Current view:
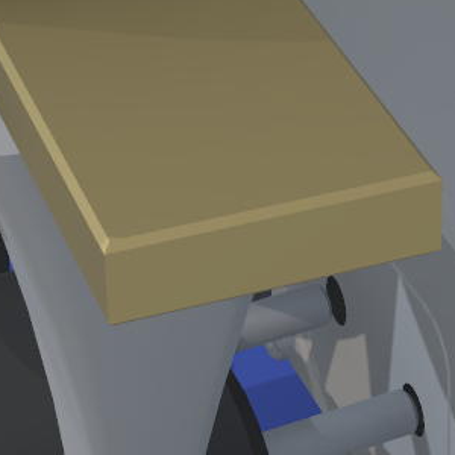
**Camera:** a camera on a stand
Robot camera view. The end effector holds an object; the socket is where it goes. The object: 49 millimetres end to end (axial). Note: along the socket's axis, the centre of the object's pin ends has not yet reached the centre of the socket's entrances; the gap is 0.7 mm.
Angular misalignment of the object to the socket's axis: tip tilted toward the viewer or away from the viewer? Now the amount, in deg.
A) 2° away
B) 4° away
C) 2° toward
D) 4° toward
A
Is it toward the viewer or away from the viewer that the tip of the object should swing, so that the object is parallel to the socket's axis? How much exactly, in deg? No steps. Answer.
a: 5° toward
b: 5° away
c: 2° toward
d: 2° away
c
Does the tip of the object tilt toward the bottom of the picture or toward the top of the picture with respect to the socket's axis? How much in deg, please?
Up, 3°
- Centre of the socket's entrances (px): (373, 353)
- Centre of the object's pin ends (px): (366, 354)
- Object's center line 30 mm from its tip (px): (81, 443)
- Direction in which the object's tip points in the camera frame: [0.92, -0.25, 0.29]
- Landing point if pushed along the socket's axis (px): (373, 352)
